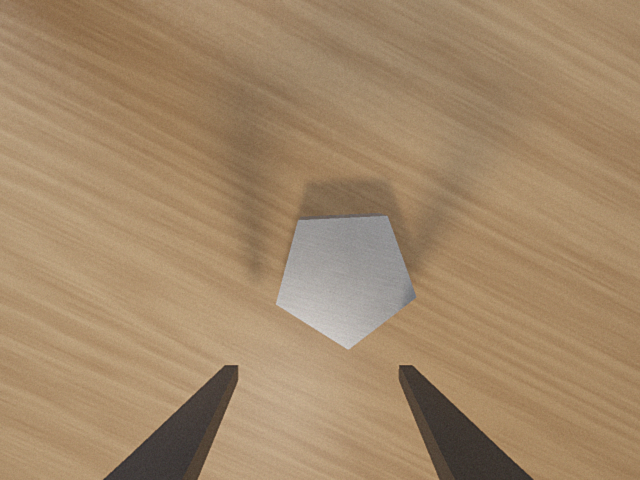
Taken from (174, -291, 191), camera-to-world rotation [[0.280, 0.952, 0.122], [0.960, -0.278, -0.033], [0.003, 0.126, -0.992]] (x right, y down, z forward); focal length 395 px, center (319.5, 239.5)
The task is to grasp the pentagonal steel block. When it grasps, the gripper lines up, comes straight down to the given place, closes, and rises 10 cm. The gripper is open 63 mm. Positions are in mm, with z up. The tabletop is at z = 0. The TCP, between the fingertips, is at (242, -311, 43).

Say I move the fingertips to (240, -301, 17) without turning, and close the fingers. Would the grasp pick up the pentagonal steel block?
No.

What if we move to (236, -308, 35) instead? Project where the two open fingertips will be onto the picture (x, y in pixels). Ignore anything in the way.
(246, 346) and (398, 346)

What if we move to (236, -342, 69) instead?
(128, 416) and (319, 416)
